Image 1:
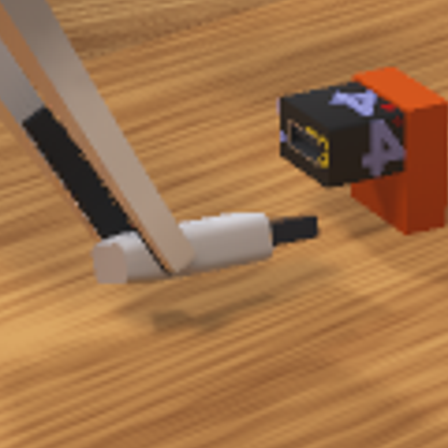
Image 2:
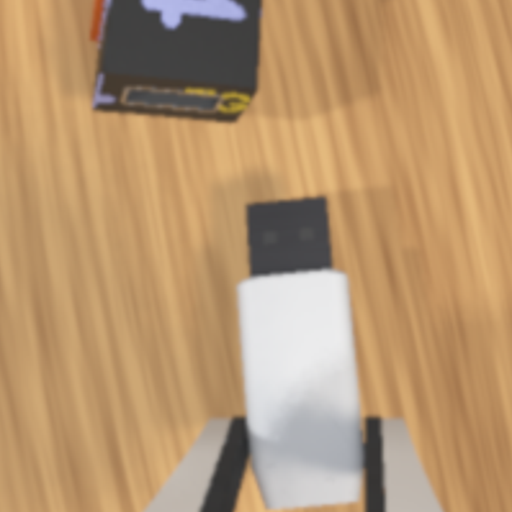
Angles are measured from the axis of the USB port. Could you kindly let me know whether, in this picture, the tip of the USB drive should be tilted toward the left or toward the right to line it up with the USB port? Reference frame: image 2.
The tip should be tilted toward the right.
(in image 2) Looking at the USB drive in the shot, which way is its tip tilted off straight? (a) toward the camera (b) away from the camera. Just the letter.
b
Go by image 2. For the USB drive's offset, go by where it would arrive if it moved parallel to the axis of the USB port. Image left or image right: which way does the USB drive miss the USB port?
Image right
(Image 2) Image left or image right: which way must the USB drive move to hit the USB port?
Image left
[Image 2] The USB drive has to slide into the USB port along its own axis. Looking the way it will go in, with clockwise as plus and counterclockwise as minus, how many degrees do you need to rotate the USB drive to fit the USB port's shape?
+22°
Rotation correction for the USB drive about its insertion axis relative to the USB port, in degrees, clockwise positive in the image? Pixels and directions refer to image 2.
+22
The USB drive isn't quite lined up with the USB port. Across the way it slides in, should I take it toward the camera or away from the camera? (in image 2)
toward
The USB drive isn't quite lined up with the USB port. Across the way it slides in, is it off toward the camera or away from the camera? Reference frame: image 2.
away
